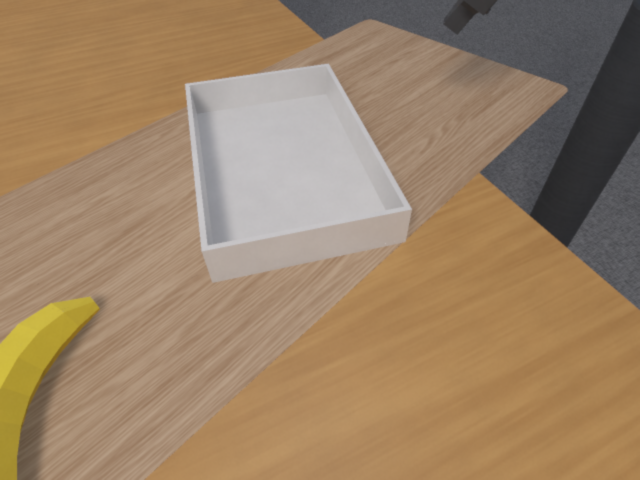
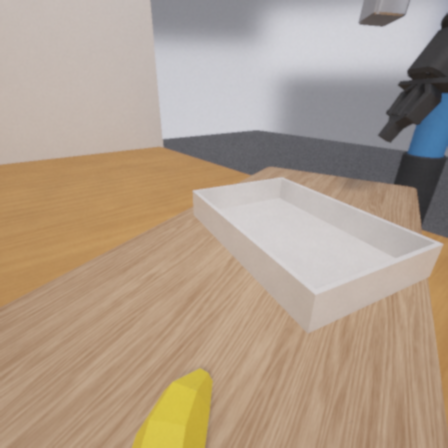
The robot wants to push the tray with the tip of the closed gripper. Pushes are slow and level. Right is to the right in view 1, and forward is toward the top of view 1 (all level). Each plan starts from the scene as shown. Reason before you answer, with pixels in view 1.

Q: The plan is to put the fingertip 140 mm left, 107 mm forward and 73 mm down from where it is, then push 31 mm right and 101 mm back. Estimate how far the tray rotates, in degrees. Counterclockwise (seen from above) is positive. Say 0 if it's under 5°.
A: Center of mass: [282, 159]
Path: [287, 57] to [314, 106]
Looking along the push, its line passes 44 mm left of the center of mass.
Pushing on the left turns it clockwise.
Answer: -16

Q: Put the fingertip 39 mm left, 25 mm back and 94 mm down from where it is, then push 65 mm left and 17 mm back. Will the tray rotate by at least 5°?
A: Center of mass: [282, 159]
Path: [392, 144] to [320, 157]
Looking along the push, its line passes 1 mm right of the center of mass.
That leaves almost no lever to turn it.
Answer: No.

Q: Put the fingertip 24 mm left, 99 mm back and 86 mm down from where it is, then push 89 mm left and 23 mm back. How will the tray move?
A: Center of mass: [282, 159]
Path: [422, 192] to [309, 213]
Looking along the push, its line passes 74 mm left of the center of mass.
Pushing on the left turns it clockwise.
Answer: It slides, and turns clockwise by about 25° (seen from above).
